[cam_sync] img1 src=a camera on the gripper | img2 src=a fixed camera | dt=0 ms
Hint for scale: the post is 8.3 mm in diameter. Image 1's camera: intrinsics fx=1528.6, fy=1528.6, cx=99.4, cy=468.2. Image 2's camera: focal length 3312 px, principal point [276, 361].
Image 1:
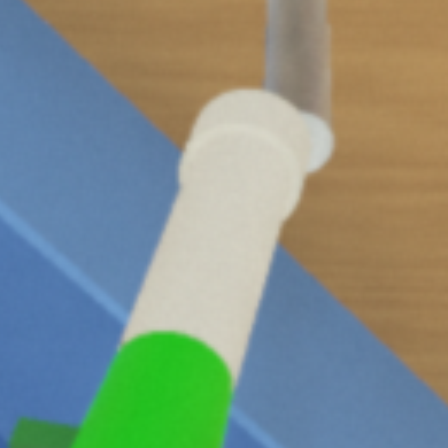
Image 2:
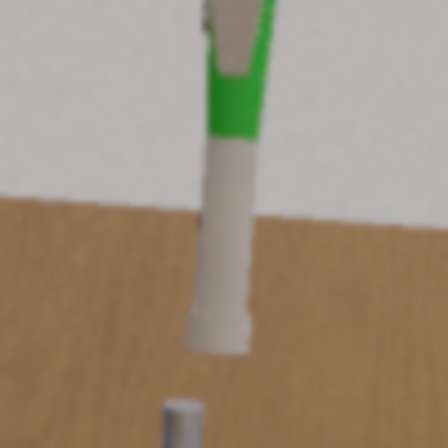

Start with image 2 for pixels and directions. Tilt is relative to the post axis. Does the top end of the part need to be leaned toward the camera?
Yes
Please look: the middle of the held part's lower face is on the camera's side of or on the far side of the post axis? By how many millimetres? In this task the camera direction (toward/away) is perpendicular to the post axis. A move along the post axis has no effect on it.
5 mm to the far side
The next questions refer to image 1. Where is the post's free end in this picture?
[297, 144]
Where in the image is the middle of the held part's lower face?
[252, 143]
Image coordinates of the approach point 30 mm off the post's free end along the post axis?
[297, 286]
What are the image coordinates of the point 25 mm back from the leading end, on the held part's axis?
[211, 264]
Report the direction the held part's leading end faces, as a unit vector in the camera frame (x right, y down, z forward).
[0.23, -0.64, 0.73]
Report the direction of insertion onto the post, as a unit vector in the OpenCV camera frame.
[0.10, -0.65, 0.75]
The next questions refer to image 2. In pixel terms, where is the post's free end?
[184, 405]
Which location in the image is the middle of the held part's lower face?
[216, 351]
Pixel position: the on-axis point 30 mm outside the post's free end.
[193, 263]
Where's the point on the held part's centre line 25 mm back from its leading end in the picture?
[225, 231]
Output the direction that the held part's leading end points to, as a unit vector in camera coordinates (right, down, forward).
[-0.08, 0.99, 0.10]
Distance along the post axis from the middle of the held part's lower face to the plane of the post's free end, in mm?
11 mm
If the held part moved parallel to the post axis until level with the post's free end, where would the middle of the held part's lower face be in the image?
[213, 400]
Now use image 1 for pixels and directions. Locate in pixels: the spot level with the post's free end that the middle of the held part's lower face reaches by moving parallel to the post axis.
[253, 98]
